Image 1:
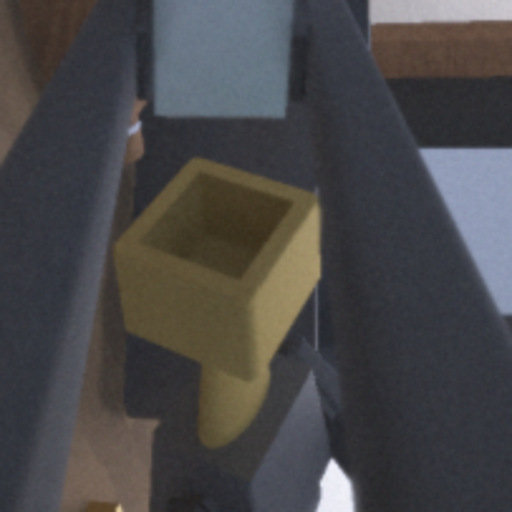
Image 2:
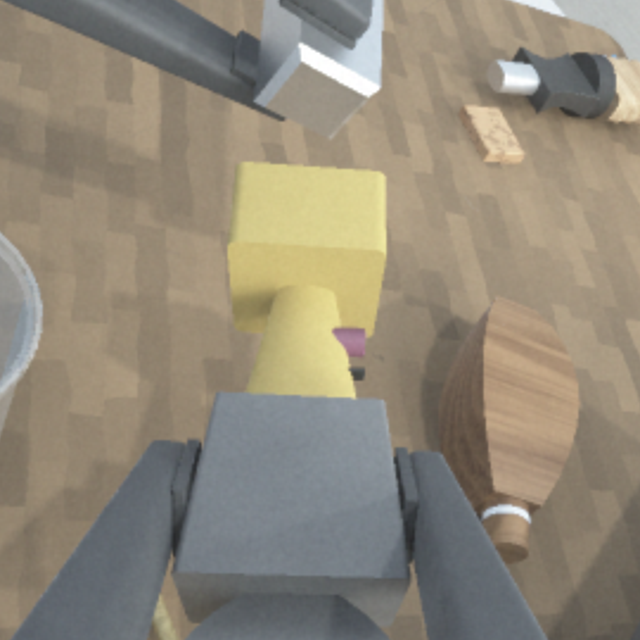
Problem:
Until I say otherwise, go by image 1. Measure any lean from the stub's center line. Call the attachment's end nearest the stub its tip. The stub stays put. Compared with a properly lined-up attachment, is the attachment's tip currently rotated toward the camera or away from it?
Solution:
The tip is rotated 2° away from the camera.

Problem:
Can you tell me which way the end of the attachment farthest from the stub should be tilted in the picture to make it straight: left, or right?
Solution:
Left

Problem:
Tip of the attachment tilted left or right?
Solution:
Left

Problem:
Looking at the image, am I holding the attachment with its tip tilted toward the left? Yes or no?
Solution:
Yes
